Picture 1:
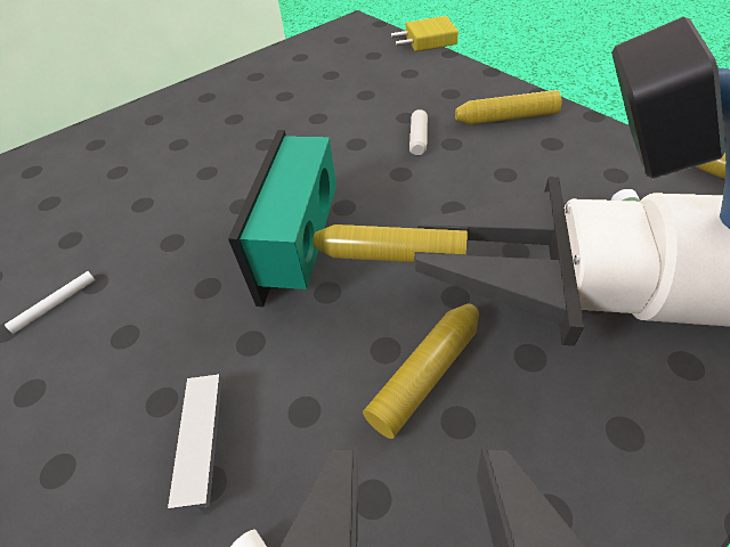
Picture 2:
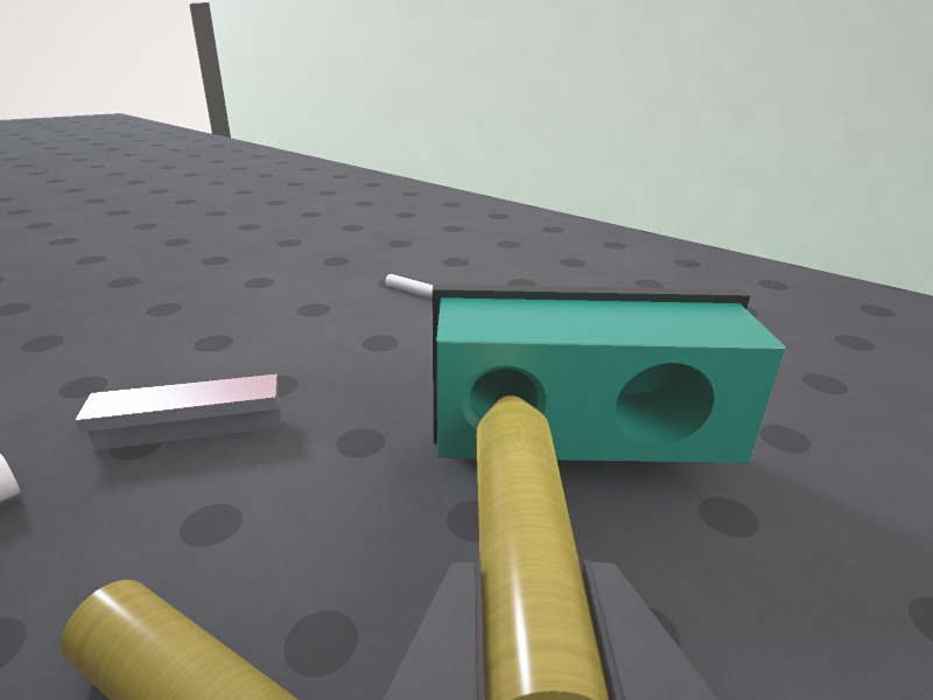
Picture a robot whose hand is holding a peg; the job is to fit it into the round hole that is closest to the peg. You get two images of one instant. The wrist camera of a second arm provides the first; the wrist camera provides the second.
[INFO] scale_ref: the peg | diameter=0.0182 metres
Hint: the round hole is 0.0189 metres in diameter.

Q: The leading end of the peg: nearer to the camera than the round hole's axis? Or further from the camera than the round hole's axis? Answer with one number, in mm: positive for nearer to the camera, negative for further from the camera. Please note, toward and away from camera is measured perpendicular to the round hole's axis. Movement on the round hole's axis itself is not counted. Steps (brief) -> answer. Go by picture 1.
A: Picture 1: tip at (315, 240), round hole at (308, 241)
Picture 2: tip at (510, 409), round hole at (503, 402)
Let g be the gap along the axis, d the offset away from picture 1's camera, and s the offset downward in picture 1
s ≈ -1.1 mm
In picture 1 it looks 3.4 mm out along the axis: 0.96 g + 0.27 d = 3.4
In picture 2 it looks 1.5 mm across the axis (right is positive): 0.58 d - 0.81 s = 1.5
Solving: g = 3.2 mm, d = 1.0 mm
Answer: -1.0
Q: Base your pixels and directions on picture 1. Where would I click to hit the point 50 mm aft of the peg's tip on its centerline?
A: (406, 245)
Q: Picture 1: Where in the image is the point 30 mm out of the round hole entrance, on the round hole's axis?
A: (363, 244)
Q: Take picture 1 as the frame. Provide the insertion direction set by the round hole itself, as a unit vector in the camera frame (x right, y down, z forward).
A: [-0.99, -0.06, 0.15]
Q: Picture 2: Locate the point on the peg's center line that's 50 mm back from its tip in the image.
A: (528, 558)
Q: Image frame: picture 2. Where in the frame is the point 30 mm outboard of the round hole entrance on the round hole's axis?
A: (511, 476)
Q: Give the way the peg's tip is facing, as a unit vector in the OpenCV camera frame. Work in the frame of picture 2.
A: [0.00, -0.47, 0.88]
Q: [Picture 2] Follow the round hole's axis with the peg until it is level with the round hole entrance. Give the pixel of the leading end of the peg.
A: (509, 403)
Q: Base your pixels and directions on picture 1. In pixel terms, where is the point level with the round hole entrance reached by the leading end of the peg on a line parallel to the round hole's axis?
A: (309, 239)
